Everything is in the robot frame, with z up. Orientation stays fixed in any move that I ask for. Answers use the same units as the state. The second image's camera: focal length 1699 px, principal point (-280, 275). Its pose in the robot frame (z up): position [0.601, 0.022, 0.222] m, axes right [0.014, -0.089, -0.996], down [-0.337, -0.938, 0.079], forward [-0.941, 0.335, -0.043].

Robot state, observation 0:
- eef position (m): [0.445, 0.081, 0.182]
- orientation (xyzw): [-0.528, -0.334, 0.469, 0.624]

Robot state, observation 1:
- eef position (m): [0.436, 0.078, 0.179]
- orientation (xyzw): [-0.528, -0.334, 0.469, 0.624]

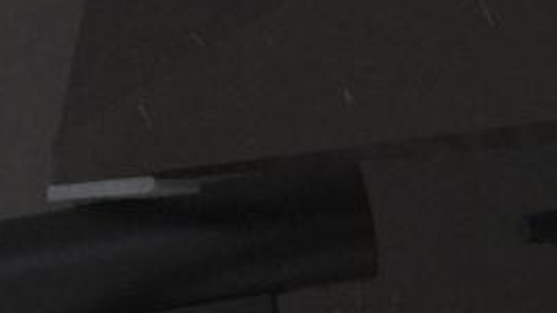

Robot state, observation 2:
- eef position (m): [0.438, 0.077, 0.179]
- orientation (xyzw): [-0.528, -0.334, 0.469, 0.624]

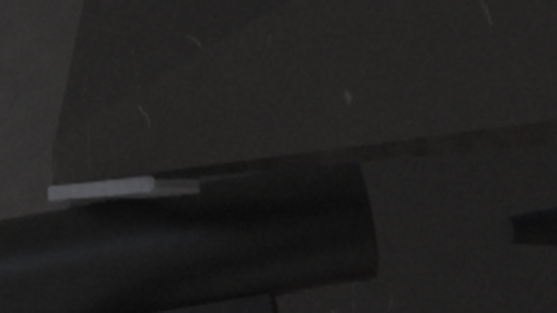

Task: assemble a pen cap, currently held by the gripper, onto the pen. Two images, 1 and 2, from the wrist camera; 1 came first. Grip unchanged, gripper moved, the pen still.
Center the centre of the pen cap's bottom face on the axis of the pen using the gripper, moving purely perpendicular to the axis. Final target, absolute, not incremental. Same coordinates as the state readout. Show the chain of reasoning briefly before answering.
Now at [0.438, 0.077, 0.179]
Move by [0.005, -0.004, 0.000]
x: 0.438 + 0.005 = 0.443
y: 0.077 - 0.004 = 0.073
z: 0.179 + 0.000 = 0.179
Answer: [0.443, 0.073, 0.179]

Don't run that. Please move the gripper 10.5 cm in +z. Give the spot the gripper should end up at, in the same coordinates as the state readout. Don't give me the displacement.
[0.438, 0.077, 0.284]
